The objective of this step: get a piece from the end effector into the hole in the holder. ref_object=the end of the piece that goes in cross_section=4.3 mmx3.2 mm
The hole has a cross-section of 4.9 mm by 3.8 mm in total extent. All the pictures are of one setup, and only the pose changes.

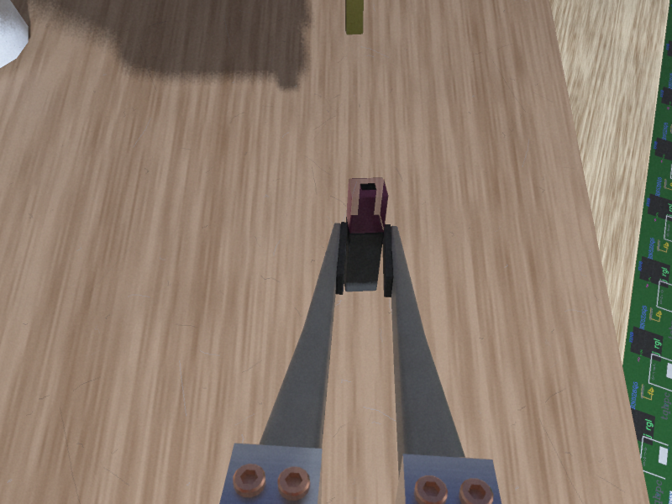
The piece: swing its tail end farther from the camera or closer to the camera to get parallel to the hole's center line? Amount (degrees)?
0.1° closer
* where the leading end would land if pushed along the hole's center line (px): (344, 191)
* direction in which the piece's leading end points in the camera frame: [0.01, 0.74, 0.67]

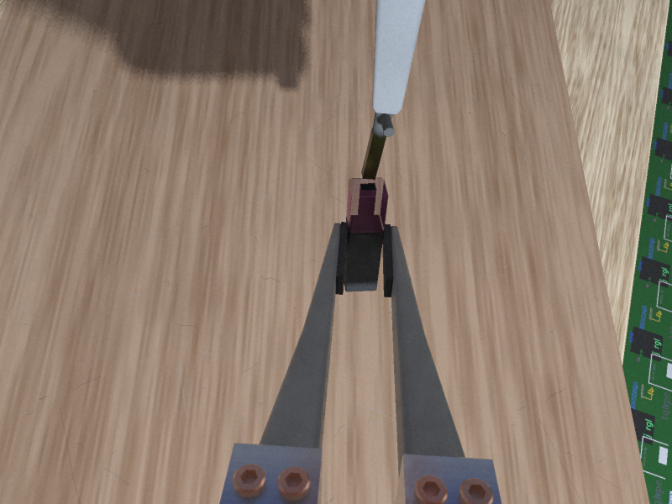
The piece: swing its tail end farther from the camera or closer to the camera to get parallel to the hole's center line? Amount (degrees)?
2.9° farther
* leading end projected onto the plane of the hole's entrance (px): (367, 183)
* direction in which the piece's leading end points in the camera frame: [-0.16, 0.69, 0.71]

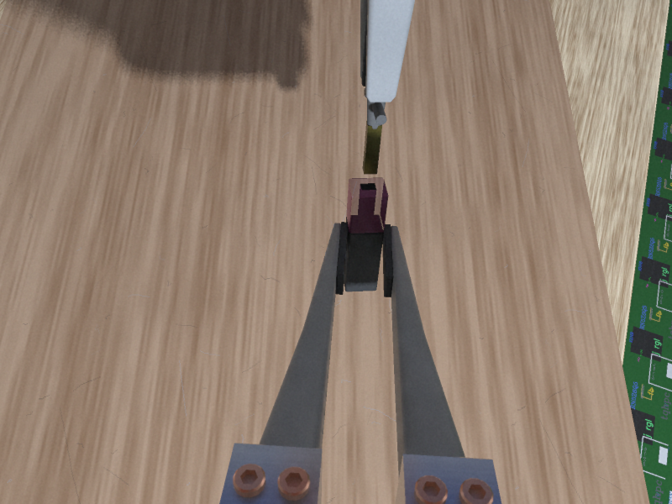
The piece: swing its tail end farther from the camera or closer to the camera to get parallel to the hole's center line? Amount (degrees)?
0.0°
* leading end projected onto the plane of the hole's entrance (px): (368, 186)
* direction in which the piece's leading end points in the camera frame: [-0.04, 0.74, 0.67]

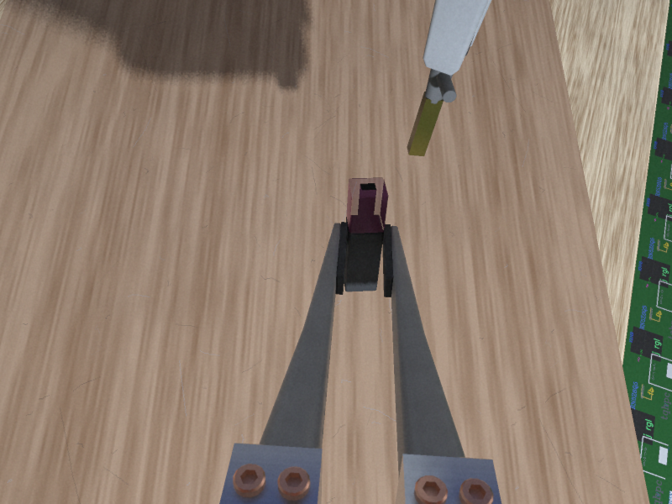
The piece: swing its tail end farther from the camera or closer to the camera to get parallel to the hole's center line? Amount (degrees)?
6.0° farther
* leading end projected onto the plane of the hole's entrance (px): (403, 229)
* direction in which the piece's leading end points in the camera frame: [-0.15, 0.64, 0.75]

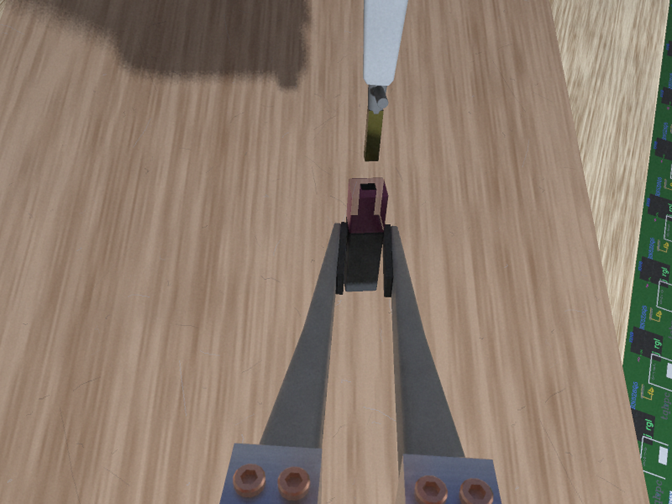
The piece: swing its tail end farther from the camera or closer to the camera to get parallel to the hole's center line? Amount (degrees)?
0.6° closer
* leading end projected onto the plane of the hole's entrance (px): (368, 186)
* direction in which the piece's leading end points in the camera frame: [-0.04, 0.75, 0.67]

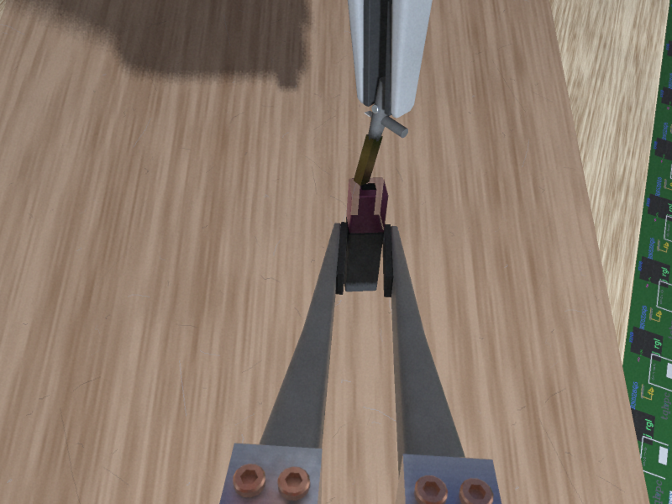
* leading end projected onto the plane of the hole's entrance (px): (360, 186)
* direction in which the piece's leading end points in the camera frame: [-0.21, 0.72, 0.66]

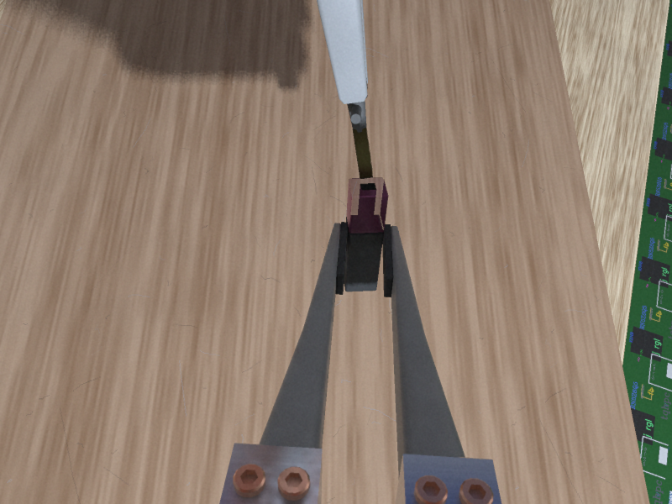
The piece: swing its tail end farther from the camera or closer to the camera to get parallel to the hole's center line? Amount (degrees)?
7.2° closer
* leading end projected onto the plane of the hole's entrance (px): (366, 179)
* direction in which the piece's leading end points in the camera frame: [0.16, 0.82, 0.55]
